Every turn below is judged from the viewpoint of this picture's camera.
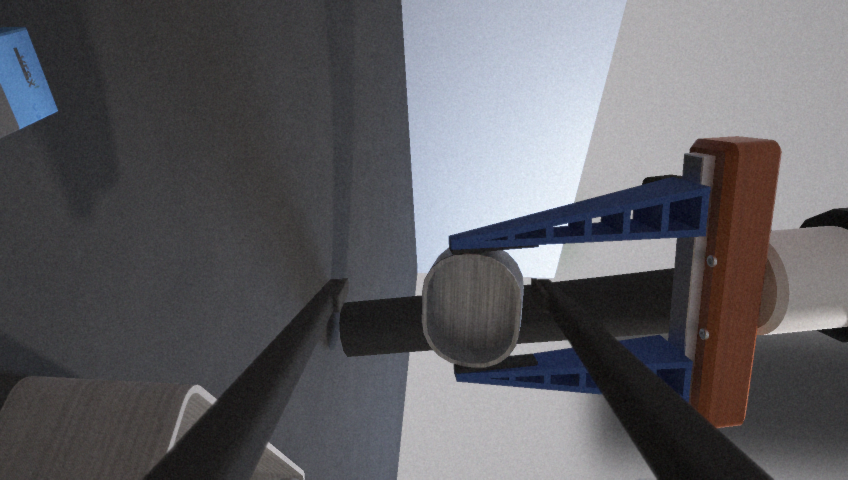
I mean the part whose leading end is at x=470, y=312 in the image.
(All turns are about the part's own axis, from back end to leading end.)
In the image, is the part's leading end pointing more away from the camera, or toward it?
Toward
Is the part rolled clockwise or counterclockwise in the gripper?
Clockwise
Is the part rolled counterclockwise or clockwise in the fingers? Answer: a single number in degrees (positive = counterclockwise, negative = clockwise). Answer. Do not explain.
-4
